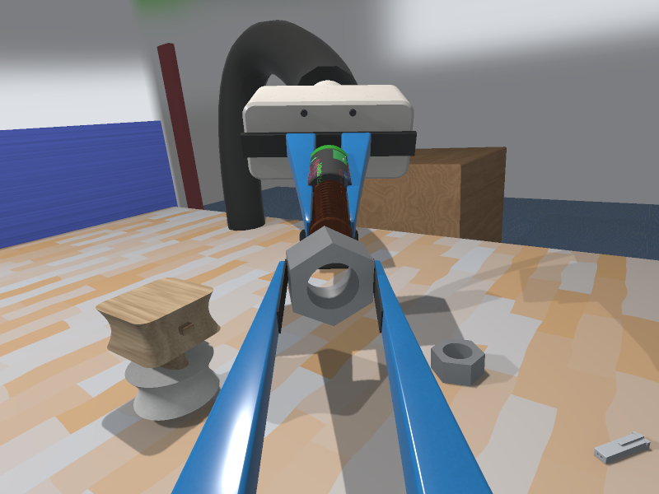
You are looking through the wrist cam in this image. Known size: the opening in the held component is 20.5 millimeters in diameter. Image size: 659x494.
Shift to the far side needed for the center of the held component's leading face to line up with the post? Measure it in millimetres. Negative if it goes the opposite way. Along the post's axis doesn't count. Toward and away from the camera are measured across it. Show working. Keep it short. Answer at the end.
Leading end at (325, 266), post at (330, 237)
Gap along the axis ≈ 14.3 mm
Pushed straight on, it lands at (325, 248)
Its miss has a component of 10.7 px to the far side
Scale that way ≈ 1.91 px/mm
Offset = 10.7 / 1.91 = 5.6 mm
Final answer: -5.6
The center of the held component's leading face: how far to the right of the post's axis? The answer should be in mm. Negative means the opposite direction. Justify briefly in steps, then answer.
Leading end at (325, 266), post at (330, 237)
Gap along the axis ≈ 14.3 mm
Pushed straight on, it lands at (325, 248)
Its miss has a component of 5.4 px left
Scale that way ≈ 2.24 px/mm
Offset = 5.4 / 2.24 = 2.4 mm
Final answer: -2.4
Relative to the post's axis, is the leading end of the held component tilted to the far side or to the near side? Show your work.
Leading end at (325, 266)
10 mm back along its center line: (329, 277)
If it were straight, that would be at (325, 280)
The difference has a component of 2.3 px to the near side
At about 2.02 px/mm, that's 2.3 / 2.02 = 1.1 mm
Its tail end leans asin(1.1 / 10) = 6° that way, so its leading end points to the far side
Final answer: far side
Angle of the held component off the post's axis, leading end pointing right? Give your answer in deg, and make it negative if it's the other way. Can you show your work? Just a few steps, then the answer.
Leading end at (325, 266)
10 mm back along its center line: (329, 277)
If it were straight, that would be at (325, 280)
The difference has a component of 4.7 px right
At about 2.51 px/mm, that's 4.7 / 2.51 = 1.9 mm
Its tail end leans asin(1.9 / 10) = 11° that way, so its leading end points left
Final answer: -11
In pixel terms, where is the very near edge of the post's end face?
(330, 219)
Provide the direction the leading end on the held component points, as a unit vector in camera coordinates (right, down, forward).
[-0.19, -0.42, 0.89]
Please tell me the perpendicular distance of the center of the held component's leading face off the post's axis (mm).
6.1 mm
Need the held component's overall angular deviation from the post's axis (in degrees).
13 degrees
